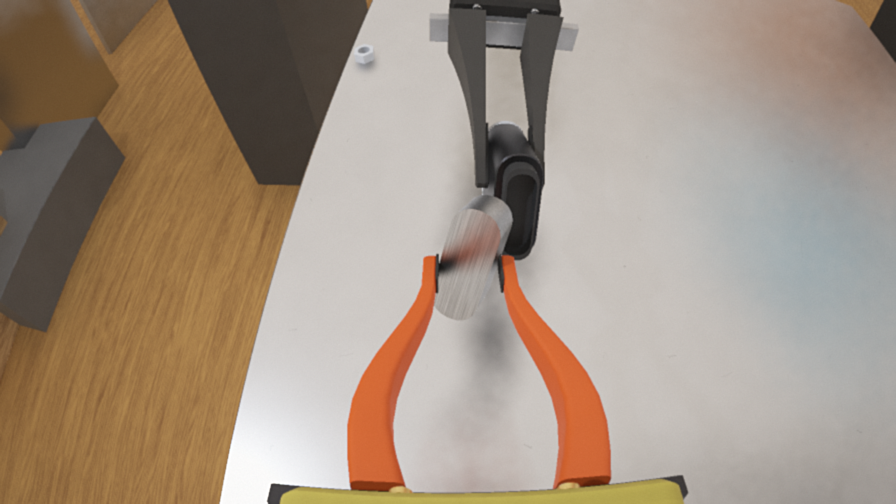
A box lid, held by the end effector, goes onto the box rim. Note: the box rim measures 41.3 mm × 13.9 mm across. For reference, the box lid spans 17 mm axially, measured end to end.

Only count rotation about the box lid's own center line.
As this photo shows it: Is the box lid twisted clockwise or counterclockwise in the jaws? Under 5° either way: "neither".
Clockwise

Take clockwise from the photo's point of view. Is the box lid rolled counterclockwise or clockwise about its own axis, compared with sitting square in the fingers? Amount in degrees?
15° clockwise

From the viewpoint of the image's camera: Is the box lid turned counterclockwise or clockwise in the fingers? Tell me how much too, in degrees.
15° clockwise

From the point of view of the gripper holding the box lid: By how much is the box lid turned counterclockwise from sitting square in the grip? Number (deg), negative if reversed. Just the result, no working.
-15
